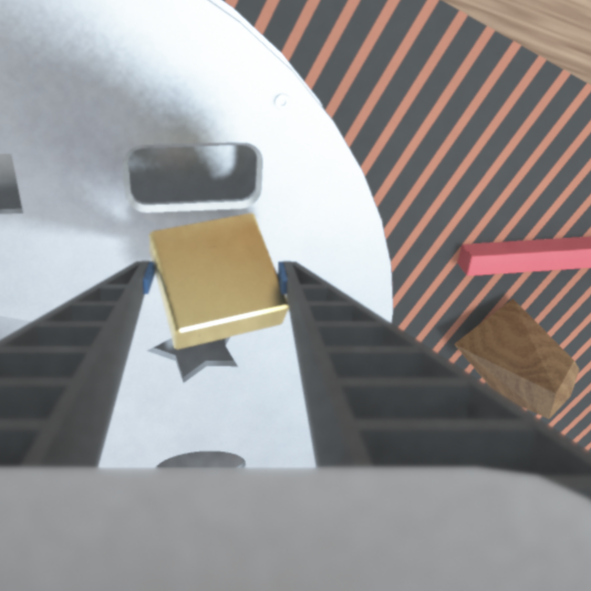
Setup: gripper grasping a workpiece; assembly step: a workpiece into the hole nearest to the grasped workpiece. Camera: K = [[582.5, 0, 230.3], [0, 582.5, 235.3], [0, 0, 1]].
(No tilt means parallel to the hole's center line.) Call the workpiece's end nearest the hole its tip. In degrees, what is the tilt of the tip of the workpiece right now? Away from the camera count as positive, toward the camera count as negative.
-26°
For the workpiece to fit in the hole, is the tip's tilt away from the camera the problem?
No
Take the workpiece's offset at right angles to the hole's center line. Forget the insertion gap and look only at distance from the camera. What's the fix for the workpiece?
Move it toward the camera.
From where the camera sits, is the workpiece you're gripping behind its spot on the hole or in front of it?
Behind
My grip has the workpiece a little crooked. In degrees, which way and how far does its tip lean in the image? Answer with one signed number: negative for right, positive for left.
9°
